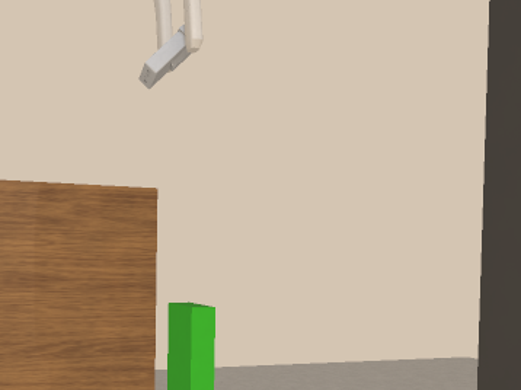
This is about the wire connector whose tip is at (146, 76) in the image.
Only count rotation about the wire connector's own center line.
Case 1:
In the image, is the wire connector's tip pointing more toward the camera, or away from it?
toward
